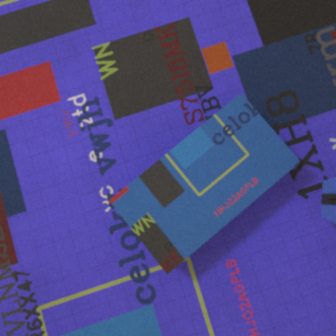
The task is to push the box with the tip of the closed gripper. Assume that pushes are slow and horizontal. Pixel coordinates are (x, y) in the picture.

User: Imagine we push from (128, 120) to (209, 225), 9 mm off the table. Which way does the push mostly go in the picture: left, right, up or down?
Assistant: down

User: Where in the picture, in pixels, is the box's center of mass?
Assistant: (206, 181)

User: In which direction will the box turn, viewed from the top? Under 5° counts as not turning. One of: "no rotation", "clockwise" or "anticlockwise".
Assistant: anticlockwise
